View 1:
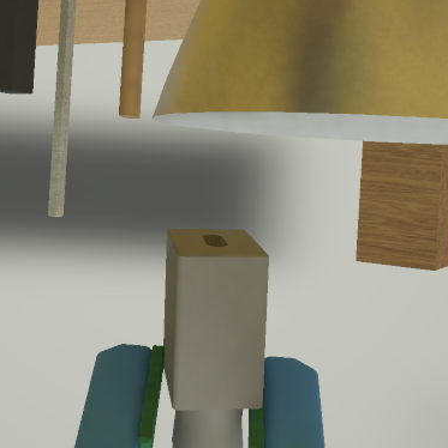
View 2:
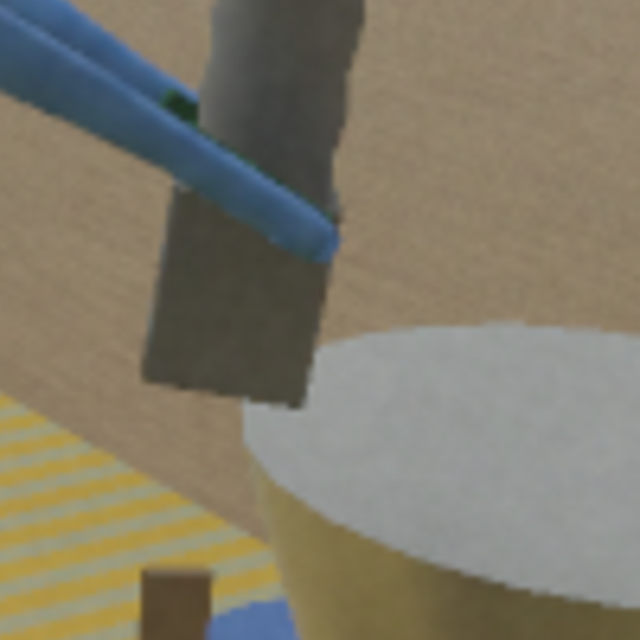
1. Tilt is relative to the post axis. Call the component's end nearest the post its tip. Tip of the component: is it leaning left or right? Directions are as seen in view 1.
Left.

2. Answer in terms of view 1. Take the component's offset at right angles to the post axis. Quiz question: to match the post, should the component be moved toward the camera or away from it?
Toward it

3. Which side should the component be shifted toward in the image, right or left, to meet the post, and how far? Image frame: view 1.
Left, 12.0 mm

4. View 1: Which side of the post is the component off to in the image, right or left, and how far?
Right, 12.0 mm

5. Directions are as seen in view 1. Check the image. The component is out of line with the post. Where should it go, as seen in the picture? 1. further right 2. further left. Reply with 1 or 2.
2

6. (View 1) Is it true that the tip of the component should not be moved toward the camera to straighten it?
Yes

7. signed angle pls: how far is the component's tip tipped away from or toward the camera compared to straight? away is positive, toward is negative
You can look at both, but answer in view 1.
-6.2°

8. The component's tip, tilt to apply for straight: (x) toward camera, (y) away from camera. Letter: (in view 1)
y
